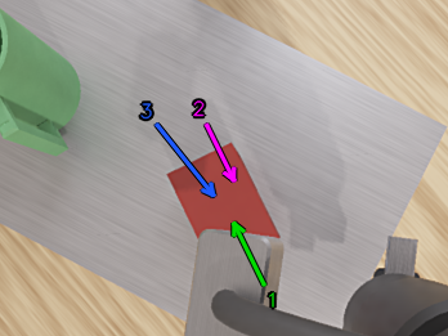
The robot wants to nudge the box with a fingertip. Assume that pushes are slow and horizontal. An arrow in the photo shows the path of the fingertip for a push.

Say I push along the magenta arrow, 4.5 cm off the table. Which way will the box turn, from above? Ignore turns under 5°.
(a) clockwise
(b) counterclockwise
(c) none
a
